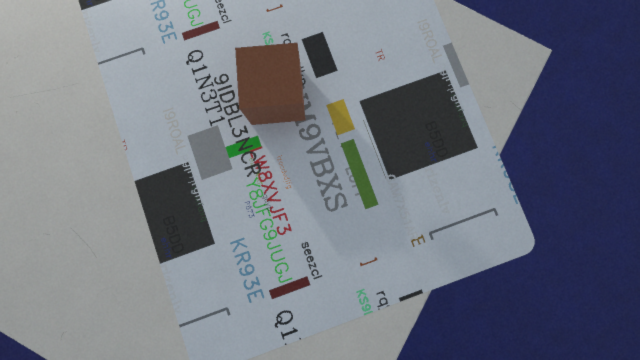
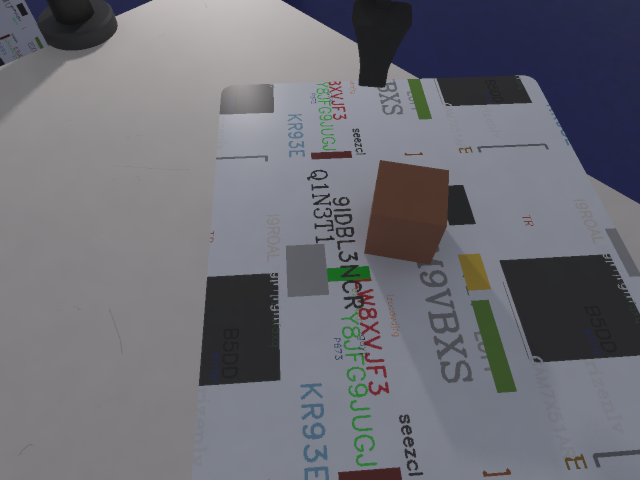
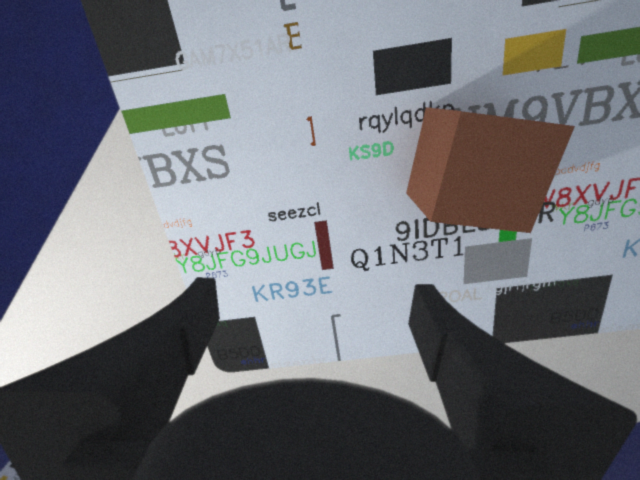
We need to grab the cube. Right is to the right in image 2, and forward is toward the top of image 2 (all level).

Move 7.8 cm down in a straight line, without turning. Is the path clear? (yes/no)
yes
